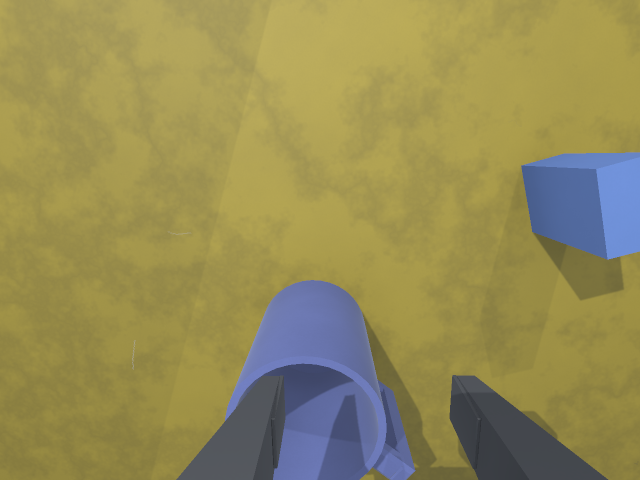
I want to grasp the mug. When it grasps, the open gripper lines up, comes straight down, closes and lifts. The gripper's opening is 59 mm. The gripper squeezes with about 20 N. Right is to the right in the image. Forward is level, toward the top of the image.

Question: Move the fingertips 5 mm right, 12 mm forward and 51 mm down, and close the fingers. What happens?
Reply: A finger hits the mug on the way in.

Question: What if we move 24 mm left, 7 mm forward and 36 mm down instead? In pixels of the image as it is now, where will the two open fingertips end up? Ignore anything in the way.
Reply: [240, 332] and [372, 331]

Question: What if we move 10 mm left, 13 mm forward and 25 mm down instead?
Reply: [265, 331] and [408, 330]
